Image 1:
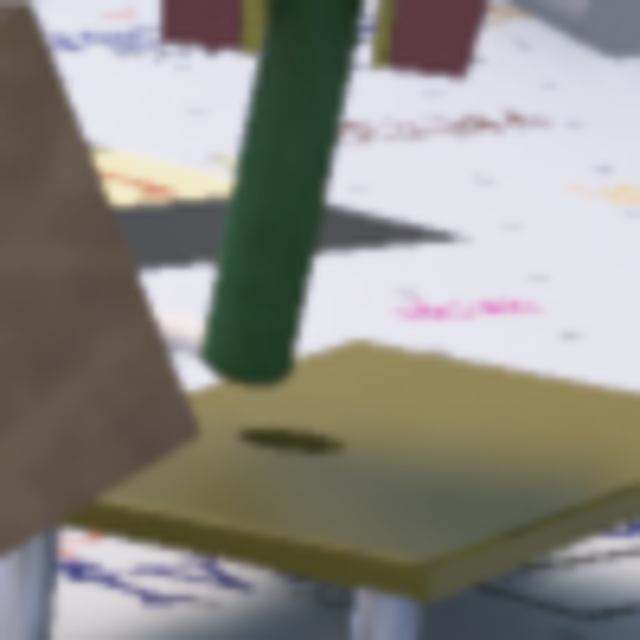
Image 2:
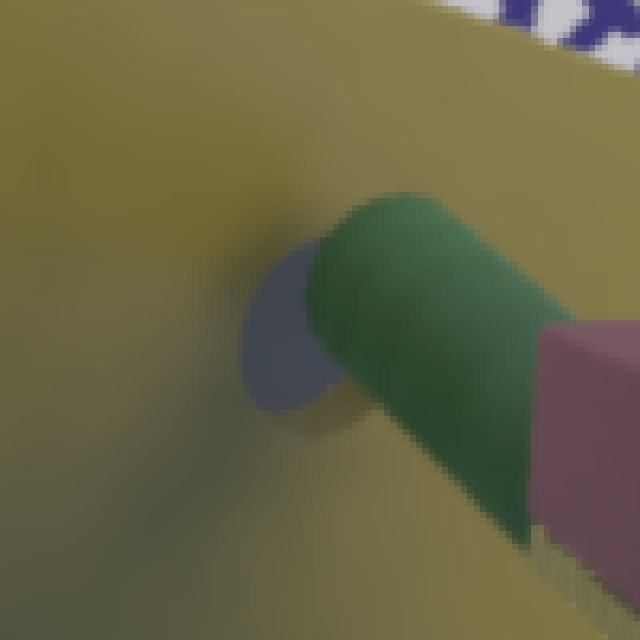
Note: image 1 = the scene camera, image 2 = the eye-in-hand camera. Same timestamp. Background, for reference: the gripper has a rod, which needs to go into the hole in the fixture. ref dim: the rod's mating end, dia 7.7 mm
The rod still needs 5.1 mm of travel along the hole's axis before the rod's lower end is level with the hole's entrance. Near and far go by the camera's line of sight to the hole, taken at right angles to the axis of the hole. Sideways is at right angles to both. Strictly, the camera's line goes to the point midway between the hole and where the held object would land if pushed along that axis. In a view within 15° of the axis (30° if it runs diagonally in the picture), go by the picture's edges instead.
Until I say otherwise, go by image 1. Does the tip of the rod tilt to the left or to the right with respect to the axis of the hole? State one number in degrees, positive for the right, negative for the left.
-4.9

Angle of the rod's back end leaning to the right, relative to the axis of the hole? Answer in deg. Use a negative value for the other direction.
+4.9

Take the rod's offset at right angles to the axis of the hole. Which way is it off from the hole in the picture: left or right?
Left

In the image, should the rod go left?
No

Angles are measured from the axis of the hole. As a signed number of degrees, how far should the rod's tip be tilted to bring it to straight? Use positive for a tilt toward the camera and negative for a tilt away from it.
+6.9°

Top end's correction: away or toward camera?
away
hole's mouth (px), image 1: [291, 440]
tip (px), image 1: [243, 373]
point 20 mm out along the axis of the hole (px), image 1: [317, 197]
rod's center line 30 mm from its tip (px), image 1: [313, 20]
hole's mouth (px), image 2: [326, 336]
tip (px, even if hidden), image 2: [381, 275]
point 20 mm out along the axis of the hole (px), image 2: [614, 512]
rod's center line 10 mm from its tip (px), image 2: [497, 382]
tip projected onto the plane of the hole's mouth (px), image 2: [315, 238]
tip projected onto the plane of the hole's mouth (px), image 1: [236, 436]

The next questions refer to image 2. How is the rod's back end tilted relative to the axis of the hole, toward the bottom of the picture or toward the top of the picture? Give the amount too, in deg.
down, 8.0°

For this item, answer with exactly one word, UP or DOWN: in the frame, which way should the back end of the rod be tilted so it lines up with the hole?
UP

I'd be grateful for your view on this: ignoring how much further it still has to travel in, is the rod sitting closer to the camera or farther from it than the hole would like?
closer

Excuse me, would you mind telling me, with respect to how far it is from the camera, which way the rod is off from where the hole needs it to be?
Too near the camera
